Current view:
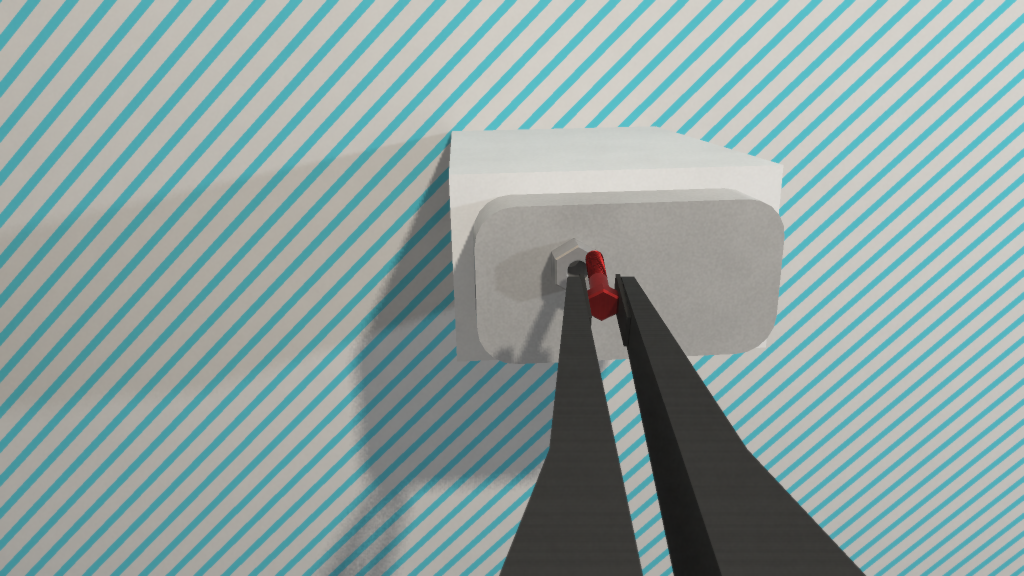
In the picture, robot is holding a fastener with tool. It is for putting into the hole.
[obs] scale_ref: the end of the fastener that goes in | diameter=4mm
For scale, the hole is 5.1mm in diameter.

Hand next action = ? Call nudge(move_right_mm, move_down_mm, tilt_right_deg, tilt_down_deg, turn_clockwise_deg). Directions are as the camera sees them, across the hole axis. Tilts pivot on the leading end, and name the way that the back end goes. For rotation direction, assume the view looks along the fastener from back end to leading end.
nudge(-1.6, 6.2, 6, -11, 0)
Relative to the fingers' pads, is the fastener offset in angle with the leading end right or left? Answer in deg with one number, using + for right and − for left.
+1
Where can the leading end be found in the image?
(594, 258)
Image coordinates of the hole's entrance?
(578, 271)
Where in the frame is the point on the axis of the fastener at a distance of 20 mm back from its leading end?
(602, 303)
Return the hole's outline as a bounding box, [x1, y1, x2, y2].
[567, 261, 588, 281]
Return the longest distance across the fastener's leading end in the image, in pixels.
18 px
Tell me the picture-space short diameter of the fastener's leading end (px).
16 px
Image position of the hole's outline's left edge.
(567, 271)
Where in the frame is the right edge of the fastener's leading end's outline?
(603, 258)
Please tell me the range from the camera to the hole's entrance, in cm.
16.8 cm
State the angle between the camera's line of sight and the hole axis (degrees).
19 deg
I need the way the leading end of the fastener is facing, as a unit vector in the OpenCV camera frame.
[0.02, -0.48, 0.88]
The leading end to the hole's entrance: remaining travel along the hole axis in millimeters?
11 mm
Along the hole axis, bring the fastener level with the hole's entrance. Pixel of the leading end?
(585, 245)
